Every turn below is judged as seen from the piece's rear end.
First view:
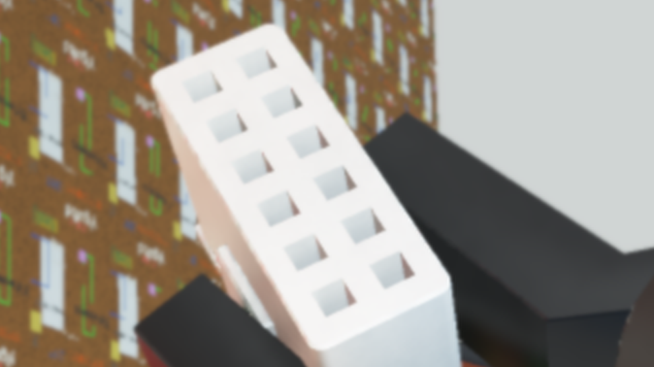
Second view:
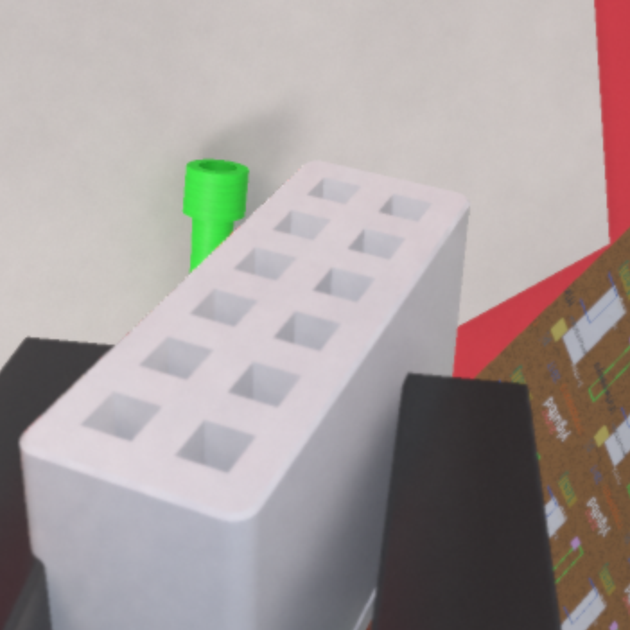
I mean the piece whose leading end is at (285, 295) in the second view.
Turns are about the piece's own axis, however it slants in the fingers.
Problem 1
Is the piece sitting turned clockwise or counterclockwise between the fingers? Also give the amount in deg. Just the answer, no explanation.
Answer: counterclockwise, 16 degrees

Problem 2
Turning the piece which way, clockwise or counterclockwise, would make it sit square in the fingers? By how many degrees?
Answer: clockwise, 16 degrees
